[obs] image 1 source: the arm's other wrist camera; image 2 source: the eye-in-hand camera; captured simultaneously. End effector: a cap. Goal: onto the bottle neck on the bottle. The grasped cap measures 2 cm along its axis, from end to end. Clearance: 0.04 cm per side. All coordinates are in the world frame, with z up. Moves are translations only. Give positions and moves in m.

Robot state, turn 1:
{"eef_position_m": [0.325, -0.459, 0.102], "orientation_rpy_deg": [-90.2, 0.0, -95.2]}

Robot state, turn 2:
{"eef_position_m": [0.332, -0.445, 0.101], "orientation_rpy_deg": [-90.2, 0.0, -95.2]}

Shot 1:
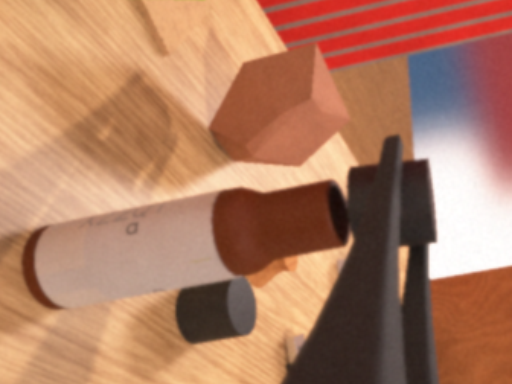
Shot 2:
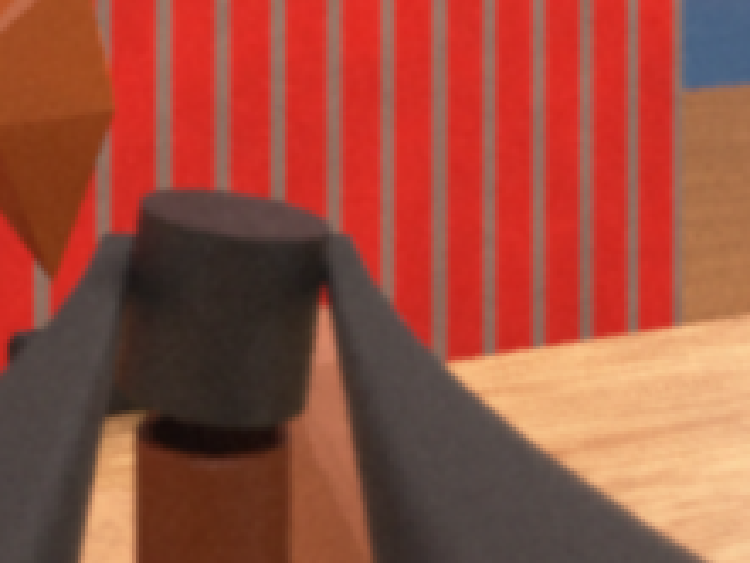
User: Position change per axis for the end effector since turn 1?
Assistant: [0.007, 0.014, -0.001]
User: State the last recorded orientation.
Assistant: [-90.2, 0.0, -95.2]
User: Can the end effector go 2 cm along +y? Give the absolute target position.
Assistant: [0.332, -0.425, 0.101]
